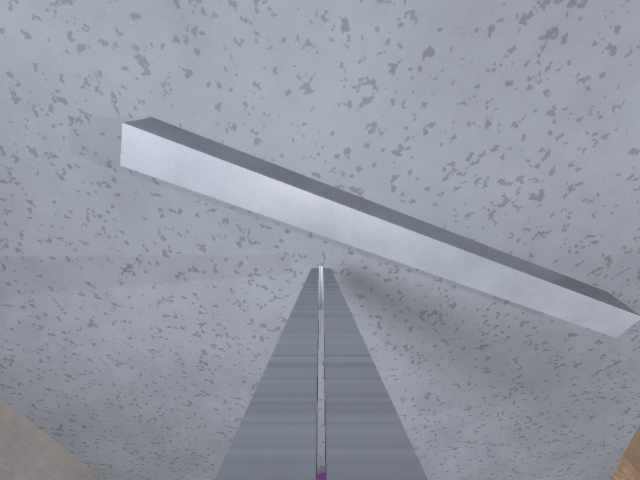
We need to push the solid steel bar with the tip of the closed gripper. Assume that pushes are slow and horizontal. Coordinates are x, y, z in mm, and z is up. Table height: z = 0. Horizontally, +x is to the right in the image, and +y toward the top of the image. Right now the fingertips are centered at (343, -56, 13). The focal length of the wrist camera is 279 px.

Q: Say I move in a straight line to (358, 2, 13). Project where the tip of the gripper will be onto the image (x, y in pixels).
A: (356, 165)

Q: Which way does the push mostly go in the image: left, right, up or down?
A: up

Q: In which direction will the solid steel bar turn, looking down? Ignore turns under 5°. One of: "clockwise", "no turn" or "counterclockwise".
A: clockwise
